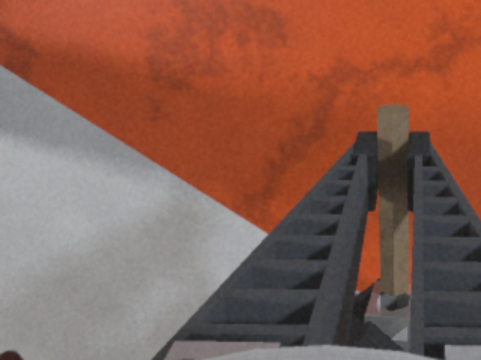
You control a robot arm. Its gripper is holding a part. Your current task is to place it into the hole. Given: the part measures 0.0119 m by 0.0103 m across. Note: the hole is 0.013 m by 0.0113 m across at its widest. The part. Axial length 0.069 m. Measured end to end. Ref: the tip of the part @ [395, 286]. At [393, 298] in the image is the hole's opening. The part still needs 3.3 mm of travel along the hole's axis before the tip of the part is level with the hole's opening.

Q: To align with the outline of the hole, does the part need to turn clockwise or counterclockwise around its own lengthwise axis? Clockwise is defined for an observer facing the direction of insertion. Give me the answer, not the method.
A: Clockwise

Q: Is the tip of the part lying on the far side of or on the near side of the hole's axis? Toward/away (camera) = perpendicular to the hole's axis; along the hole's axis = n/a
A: Far side

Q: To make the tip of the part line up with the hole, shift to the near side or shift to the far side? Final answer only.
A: Near side

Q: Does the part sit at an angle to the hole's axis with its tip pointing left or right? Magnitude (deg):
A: 0°

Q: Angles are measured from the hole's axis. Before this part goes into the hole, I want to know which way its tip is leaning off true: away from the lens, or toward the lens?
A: Toward the lens

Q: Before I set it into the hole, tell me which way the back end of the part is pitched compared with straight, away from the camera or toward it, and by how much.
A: Away from the camera by 3°
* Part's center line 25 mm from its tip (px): [394, 226]
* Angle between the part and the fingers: 93°
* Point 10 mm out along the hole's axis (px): [393, 275]
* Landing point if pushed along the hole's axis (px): [395, 294]
